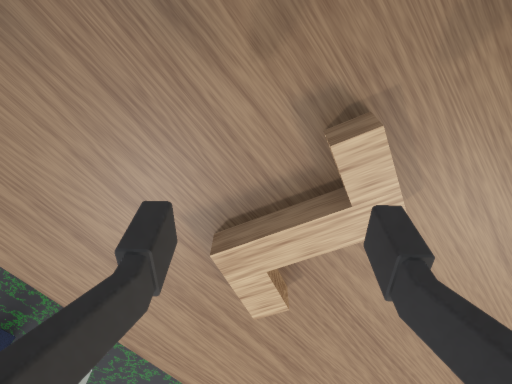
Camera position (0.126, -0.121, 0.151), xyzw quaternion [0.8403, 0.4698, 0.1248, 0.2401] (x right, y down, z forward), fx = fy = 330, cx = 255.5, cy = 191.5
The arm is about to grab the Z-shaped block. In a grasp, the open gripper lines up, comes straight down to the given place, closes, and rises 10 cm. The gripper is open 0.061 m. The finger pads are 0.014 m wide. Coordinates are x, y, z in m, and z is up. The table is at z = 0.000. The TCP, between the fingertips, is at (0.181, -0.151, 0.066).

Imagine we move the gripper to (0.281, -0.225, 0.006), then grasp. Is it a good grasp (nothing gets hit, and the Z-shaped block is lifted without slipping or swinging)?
No.

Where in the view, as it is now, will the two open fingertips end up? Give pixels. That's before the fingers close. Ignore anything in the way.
(203, 316) and (294, 318)

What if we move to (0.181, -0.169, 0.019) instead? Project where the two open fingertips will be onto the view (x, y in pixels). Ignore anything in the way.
(168, 177) and (301, 179)

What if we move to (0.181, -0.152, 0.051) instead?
(183, 198) and (354, 201)
